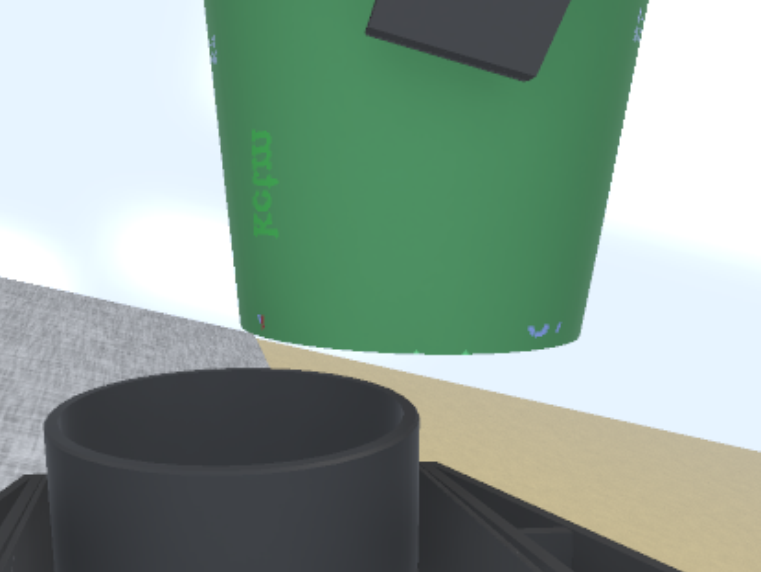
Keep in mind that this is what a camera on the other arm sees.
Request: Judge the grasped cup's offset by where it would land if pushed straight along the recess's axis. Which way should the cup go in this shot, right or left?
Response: It should go left.
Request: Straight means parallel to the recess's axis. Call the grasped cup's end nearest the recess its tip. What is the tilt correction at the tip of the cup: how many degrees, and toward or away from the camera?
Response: 2° away from the camera
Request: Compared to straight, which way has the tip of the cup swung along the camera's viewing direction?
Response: Toward the camera
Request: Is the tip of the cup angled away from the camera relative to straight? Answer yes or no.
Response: no
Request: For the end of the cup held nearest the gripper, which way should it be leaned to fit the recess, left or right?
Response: left
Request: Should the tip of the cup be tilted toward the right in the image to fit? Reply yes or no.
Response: yes
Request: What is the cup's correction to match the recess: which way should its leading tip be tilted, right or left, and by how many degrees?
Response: Right, 2 degrees
